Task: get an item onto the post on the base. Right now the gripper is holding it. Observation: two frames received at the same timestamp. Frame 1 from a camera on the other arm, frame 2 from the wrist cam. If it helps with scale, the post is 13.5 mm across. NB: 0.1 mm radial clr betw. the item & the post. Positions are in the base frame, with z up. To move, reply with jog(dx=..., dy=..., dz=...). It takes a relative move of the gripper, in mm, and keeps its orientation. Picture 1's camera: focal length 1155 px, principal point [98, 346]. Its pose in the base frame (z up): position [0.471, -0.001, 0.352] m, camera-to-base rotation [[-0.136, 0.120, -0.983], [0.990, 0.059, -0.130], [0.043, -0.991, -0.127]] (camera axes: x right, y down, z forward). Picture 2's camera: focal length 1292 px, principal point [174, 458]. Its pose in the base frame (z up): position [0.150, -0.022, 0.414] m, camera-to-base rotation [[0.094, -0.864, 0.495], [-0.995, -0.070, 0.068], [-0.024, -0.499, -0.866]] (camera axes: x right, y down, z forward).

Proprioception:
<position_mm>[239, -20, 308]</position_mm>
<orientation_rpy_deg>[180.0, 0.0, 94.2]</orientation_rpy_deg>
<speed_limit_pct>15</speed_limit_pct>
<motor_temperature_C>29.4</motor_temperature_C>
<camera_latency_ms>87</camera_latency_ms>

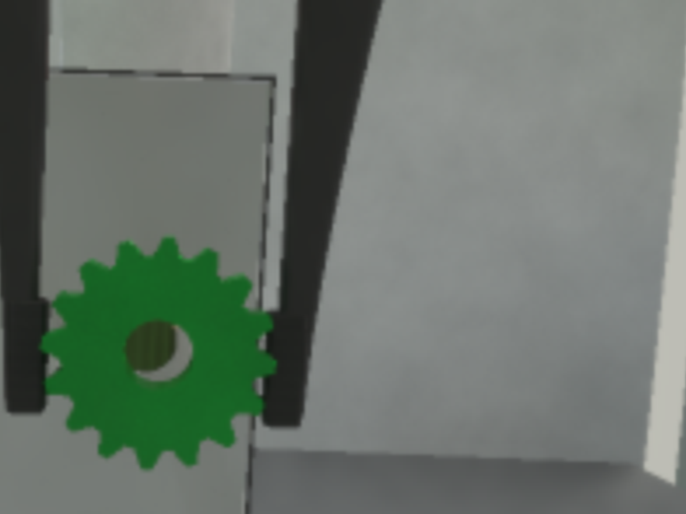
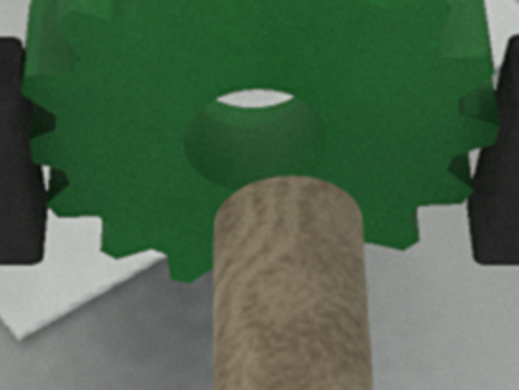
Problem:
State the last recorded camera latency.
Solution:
87 ms
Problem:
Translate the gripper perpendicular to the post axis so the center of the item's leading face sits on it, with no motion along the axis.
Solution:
jog(dx=0, dy=-3, dz=0)
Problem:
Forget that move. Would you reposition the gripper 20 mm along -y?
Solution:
jog(dx=0, dy=-20, dz=0)
